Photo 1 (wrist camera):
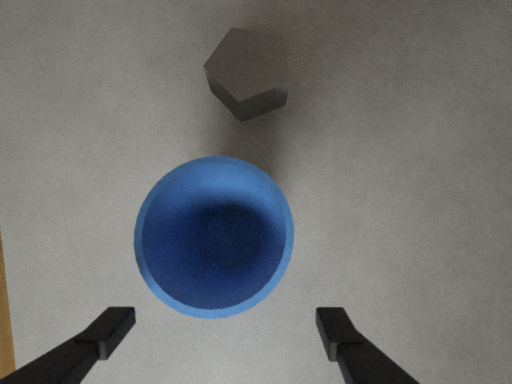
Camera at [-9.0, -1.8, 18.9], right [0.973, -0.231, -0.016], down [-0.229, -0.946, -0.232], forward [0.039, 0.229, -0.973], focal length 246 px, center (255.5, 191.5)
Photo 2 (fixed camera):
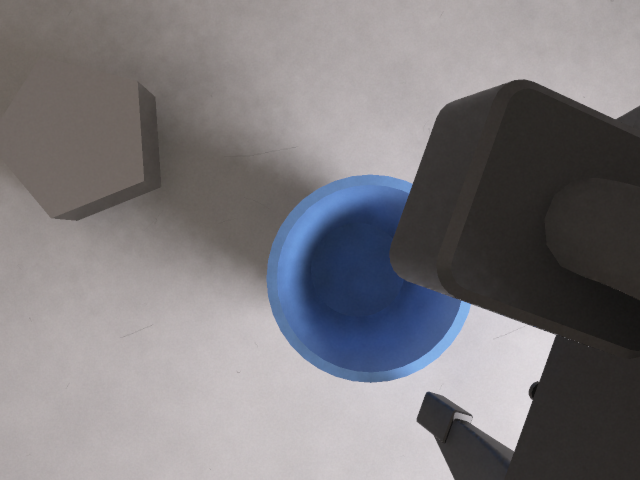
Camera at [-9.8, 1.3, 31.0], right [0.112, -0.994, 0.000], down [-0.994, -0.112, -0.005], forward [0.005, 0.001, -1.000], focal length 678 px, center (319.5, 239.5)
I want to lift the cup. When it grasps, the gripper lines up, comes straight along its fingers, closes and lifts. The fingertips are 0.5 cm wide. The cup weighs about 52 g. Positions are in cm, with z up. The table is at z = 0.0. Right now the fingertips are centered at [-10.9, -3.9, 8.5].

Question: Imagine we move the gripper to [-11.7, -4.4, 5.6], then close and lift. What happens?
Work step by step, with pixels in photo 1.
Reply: Open fingertips: [148, 314] and [289, 315]
Their height above the table: 5.6 cm
Way in: clear.
Between the pads: nothing. They close 0.5 cm to the side of it.
Answer: The fingers miss it, and close on air.
